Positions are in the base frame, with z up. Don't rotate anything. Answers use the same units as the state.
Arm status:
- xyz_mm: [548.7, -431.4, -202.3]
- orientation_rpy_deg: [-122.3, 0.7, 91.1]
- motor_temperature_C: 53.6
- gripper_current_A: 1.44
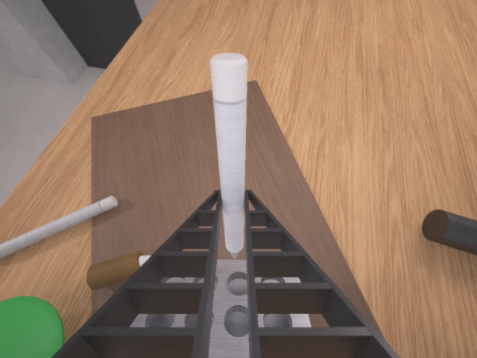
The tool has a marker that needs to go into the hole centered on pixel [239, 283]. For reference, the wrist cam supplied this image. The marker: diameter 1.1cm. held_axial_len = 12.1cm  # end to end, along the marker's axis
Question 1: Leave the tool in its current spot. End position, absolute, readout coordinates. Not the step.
[548.7, -431.4, -202.3]
